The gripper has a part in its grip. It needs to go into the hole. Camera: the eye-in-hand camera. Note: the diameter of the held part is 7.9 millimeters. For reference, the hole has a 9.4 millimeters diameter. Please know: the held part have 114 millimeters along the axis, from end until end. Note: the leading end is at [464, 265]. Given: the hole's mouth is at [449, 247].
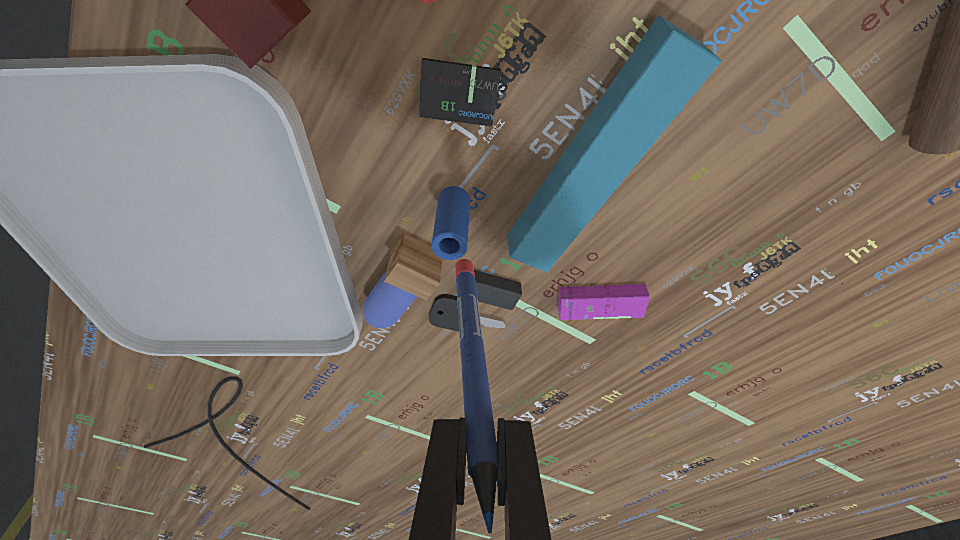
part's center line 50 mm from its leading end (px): [471, 340]
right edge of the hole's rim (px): [459, 248]
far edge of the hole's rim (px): [448, 255]
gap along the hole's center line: 0.96 cm
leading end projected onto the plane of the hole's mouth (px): [465, 251]
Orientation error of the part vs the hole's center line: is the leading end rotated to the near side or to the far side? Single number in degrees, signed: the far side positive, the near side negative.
+12.4
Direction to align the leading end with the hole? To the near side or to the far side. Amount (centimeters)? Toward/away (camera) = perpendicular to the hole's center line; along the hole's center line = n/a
near side, 0.14 cm
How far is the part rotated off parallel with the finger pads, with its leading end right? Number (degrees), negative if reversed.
-5.4
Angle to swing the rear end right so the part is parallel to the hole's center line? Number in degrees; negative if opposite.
-4.3
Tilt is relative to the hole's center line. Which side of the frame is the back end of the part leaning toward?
Right
